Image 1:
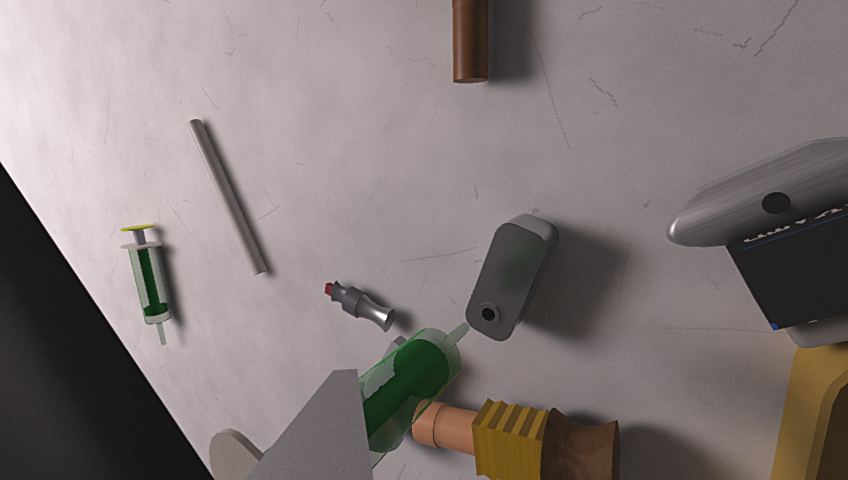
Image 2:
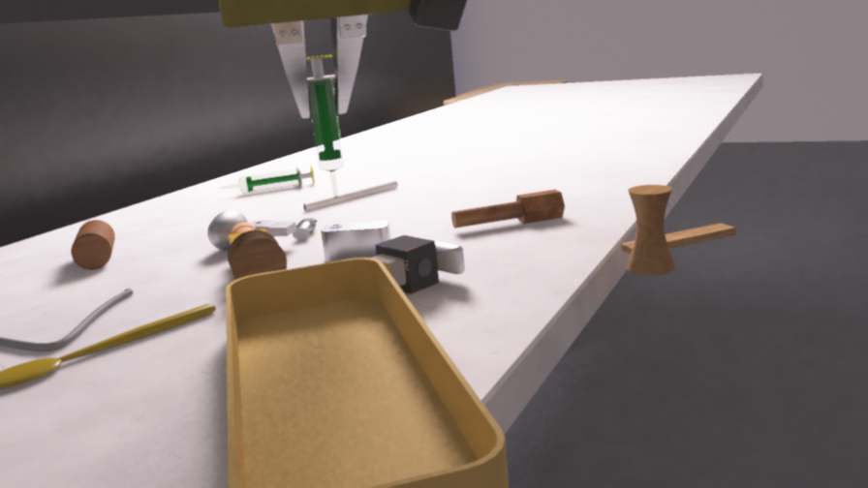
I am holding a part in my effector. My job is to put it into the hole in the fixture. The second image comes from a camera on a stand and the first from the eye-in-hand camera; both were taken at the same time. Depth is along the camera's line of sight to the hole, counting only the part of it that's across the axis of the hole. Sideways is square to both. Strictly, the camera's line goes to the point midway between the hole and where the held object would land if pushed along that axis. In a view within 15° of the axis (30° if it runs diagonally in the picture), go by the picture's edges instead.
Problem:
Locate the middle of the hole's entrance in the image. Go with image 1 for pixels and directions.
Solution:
[488, 314]
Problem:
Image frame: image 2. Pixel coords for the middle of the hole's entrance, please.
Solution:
[336, 225]
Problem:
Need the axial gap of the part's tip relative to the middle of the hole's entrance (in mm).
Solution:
21 mm
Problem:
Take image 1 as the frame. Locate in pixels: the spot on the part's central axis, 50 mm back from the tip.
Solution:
[388, 398]
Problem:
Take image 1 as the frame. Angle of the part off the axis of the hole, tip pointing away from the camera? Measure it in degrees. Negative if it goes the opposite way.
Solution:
-1
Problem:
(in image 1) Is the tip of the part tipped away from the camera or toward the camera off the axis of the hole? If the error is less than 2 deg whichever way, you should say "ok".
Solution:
ok
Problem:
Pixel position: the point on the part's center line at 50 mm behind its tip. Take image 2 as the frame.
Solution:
[326, 132]
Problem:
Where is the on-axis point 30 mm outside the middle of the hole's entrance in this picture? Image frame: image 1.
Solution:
[459, 344]
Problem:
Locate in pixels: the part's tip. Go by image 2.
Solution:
[336, 197]
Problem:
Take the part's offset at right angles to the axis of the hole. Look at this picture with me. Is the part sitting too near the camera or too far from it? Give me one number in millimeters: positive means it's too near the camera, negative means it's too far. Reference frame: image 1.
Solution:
+1 mm
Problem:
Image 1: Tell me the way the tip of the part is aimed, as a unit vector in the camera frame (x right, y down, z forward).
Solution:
[0.51, -0.22, 0.83]
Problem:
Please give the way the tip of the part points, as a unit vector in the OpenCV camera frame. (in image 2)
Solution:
[0.11, 0.96, 0.25]
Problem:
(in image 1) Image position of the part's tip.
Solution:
[465, 327]
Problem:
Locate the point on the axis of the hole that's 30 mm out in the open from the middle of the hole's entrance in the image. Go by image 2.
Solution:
[330, 187]
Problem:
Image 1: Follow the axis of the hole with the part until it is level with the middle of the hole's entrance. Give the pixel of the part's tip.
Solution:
[485, 307]
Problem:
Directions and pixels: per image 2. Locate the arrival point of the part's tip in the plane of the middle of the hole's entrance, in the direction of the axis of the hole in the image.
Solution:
[339, 224]
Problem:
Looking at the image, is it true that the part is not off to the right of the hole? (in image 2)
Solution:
No
